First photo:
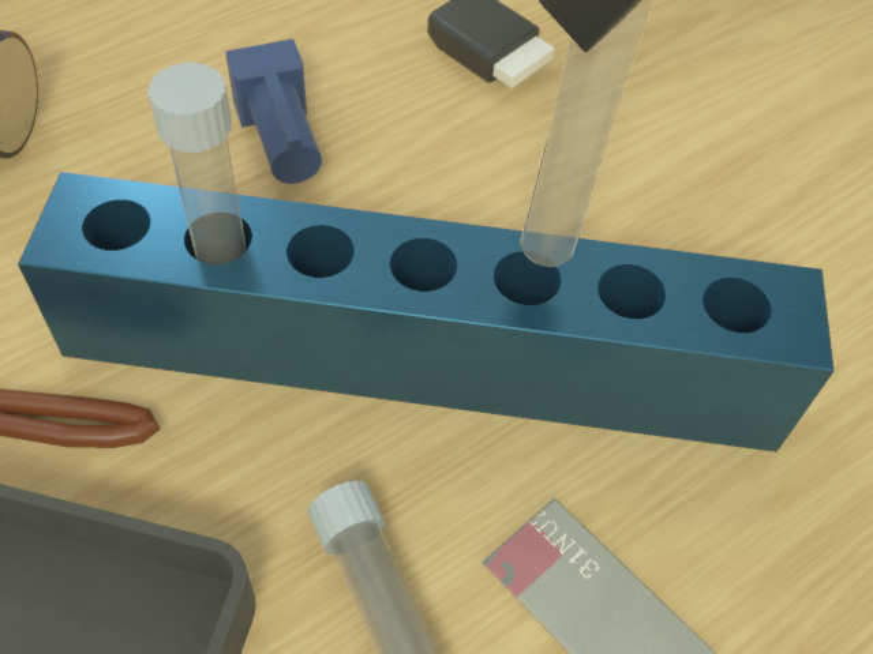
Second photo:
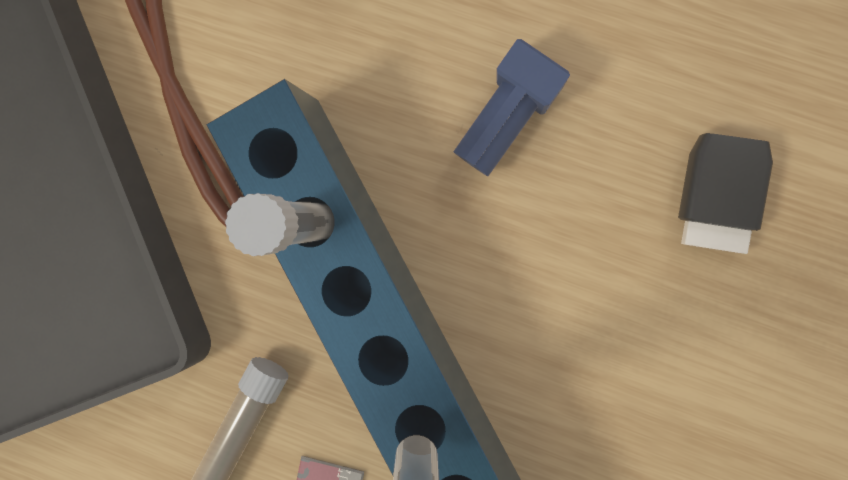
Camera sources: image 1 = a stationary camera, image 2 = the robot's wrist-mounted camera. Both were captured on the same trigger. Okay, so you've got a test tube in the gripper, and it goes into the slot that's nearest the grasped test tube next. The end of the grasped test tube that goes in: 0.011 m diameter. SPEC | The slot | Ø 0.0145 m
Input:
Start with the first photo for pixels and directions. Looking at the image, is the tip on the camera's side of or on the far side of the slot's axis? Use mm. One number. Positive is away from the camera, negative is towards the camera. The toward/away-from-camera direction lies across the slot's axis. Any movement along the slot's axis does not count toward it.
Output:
-1
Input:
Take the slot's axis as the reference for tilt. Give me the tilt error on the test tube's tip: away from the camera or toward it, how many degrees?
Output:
Toward the camera, 5.7°
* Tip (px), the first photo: (546,248)
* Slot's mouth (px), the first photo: (527,277)
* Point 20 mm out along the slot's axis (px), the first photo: (539,216)
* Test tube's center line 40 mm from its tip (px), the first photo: (591,87)
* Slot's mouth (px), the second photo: (420,430)
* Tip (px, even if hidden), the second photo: (416,454)
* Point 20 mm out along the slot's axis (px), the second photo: (411,456)
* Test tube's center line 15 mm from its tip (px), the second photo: (416,477)
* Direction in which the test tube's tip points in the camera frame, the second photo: [0.00, -0.04, 1.00]
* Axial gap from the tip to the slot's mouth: 12 mm
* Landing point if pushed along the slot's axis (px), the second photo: (421,439)
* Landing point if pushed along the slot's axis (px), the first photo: (538,282)
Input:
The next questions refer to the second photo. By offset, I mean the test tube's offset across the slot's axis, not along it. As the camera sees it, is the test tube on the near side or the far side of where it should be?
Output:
the far side
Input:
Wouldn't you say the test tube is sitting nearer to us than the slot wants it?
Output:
No
